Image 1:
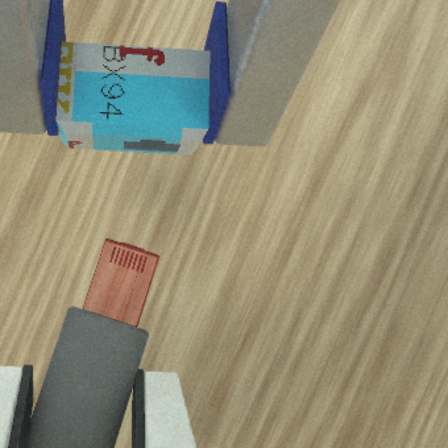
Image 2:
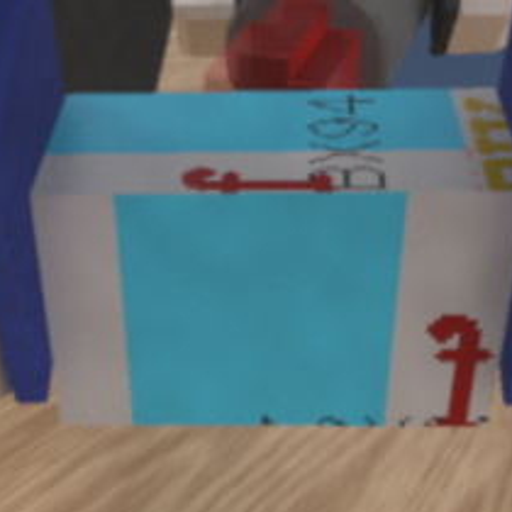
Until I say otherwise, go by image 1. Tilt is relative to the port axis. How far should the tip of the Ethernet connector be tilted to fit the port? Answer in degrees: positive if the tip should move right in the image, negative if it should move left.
-15°
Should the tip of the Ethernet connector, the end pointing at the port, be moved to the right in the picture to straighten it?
No
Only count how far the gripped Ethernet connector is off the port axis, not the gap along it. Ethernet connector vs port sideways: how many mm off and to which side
3.1 mm, left
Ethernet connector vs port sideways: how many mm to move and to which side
3.1 mm, right
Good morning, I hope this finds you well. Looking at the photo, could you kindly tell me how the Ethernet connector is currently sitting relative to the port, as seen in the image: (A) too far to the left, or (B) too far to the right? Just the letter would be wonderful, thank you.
A
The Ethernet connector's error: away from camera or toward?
Away from the camera.
